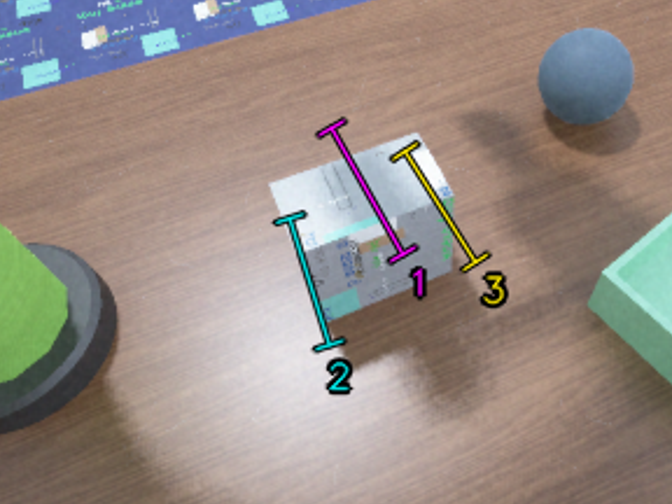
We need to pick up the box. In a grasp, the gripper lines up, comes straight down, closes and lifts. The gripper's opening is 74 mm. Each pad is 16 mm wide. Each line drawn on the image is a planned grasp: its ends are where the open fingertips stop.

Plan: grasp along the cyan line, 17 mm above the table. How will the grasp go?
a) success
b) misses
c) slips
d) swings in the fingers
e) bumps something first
a
